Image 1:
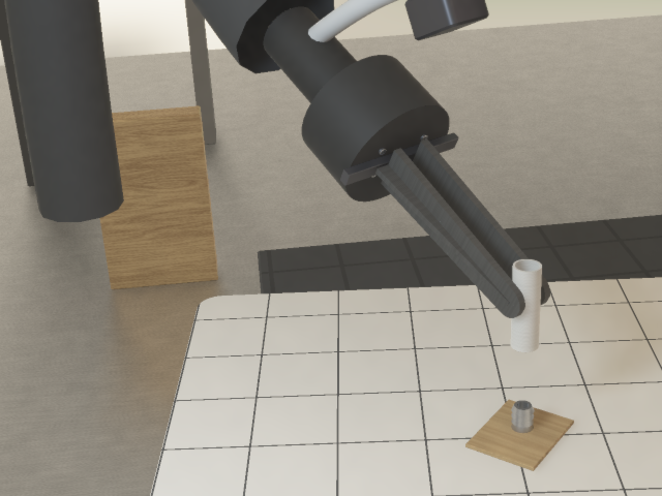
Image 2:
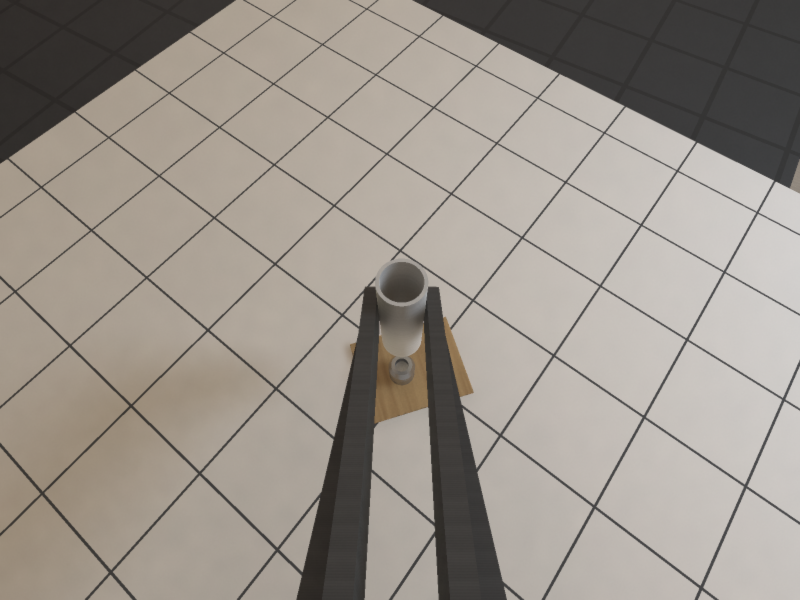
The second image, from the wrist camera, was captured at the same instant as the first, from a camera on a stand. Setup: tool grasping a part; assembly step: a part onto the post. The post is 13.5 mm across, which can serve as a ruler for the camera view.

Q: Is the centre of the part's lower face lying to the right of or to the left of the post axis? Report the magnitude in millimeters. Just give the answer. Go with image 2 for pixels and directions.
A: 0.0 mm
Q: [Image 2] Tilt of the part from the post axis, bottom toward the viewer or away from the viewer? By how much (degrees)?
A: 0°
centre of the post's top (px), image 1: [522, 405]
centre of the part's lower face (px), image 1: [524, 345]
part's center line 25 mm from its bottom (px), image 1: [525, 308]
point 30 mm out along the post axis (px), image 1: [524, 362]
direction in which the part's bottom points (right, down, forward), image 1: [0.05, 0.90, 0.44]
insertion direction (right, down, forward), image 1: [0.05, 0.90, 0.43]
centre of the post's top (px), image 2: [401, 364]
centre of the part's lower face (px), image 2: [401, 338]
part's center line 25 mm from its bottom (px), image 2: [401, 315]
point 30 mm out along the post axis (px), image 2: [401, 346]
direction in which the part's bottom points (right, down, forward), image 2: [0.00, 0.41, 0.91]
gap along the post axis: 41.5 mm
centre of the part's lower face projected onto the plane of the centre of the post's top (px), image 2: [401, 365]
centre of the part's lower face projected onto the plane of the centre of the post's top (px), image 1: [522, 405]
